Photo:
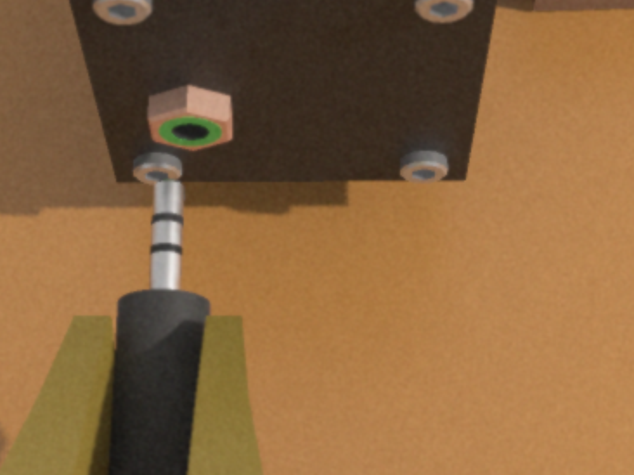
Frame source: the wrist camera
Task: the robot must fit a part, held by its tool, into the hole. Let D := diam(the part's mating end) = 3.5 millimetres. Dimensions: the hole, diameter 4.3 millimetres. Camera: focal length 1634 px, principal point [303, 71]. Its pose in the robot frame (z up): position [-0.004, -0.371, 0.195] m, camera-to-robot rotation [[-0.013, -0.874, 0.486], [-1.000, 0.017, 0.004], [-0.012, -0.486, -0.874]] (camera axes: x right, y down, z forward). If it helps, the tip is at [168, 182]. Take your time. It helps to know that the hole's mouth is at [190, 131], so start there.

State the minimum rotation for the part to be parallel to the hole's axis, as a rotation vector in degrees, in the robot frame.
[0, 2, 0]
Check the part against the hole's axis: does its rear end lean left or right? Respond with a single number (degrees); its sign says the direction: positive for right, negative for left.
0
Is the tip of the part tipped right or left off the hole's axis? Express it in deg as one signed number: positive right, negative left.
0
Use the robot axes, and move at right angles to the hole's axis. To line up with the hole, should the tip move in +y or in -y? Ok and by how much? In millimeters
2 mm -y
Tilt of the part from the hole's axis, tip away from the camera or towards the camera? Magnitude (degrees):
2° towards
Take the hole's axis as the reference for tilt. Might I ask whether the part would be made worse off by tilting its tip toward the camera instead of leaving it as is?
Yes
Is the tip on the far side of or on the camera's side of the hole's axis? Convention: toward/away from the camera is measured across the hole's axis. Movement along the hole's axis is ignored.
far side
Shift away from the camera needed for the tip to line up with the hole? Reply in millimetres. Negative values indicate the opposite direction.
-2
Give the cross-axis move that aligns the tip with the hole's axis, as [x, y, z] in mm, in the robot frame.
[0.0, -2.3, 1.6]
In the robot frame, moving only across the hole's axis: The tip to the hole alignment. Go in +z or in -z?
+z
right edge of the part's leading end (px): [179, 183]
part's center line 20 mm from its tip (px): [161, 358]
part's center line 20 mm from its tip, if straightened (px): [161, 356]
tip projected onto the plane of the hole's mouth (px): [170, 138]
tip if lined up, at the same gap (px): [188, 176]
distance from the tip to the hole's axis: 3 mm
